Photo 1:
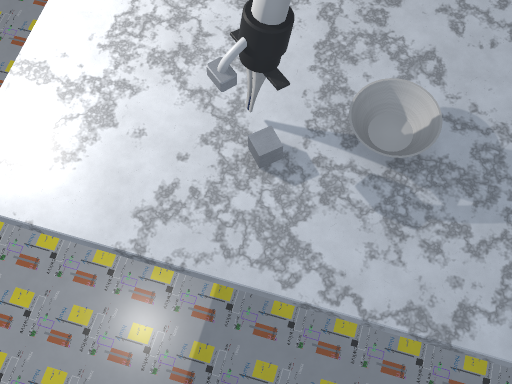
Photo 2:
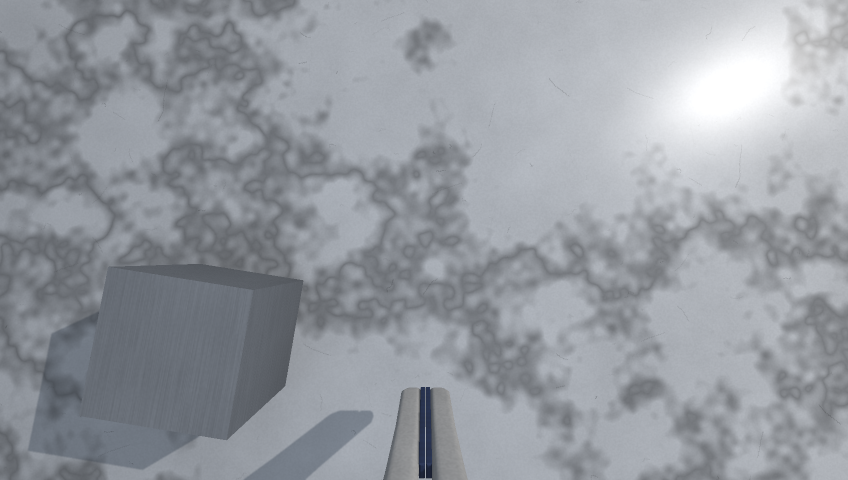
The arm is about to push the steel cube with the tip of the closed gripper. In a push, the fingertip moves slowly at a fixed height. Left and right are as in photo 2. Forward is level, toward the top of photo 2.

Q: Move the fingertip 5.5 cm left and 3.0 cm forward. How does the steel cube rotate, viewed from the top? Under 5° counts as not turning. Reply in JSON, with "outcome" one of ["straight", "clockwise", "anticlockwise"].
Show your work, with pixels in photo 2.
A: The push goes from [425, 392] to [259, 298].
In photo 2, it goes mostly left.
The center of mass is at [211, 336]. Projected to the push's height, it's at [205, 338].
The push's line passes above the center of mass.
Pushing left, above the center of mass, turns it counterclockwise.
Answer: {"outcome": "anticlockwise"}
